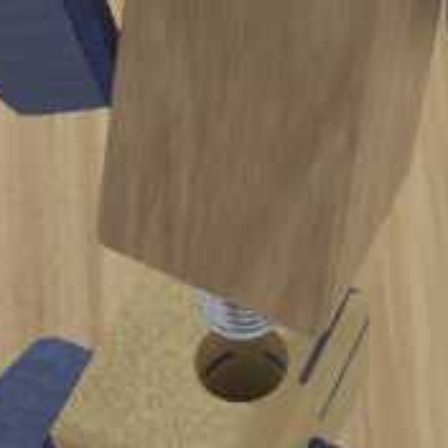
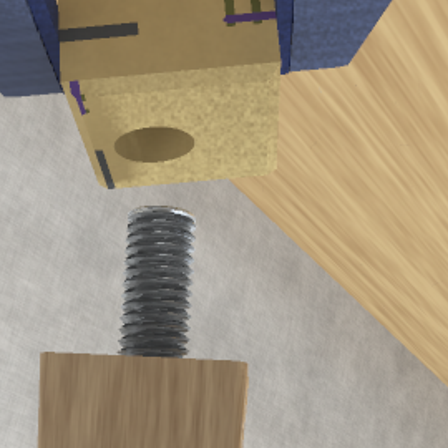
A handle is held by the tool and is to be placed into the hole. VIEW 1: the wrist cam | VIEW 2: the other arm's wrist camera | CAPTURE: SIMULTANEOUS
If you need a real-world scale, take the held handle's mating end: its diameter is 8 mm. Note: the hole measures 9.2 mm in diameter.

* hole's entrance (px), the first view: (241, 360)
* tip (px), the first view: (240, 305)
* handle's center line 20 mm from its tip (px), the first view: (260, 180)
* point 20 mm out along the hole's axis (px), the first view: (224, 252)
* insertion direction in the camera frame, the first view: [0.03, 0.49, 0.87]
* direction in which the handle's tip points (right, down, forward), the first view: [-0.12, 0.51, 0.85]
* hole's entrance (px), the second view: (154, 145)
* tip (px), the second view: (162, 214)
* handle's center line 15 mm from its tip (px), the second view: (153, 346)
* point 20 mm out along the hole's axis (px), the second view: (164, 313)
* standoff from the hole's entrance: 7.9 mm
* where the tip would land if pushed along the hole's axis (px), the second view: (158, 151)
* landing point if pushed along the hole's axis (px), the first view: (246, 345)

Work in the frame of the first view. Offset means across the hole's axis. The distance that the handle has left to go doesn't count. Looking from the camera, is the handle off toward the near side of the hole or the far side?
Far side

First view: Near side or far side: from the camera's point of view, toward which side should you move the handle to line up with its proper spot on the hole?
Near side

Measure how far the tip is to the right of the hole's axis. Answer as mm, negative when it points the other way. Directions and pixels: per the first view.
0.7

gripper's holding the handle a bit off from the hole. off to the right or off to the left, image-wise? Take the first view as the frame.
to the right

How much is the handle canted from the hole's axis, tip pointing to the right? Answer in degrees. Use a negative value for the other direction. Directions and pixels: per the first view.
-9

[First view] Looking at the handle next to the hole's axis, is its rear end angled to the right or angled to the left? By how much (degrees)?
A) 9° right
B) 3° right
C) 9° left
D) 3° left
A

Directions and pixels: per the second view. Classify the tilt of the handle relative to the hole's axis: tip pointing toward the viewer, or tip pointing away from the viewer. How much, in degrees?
5° toward

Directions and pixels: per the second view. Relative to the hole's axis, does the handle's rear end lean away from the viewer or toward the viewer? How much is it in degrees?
5° away
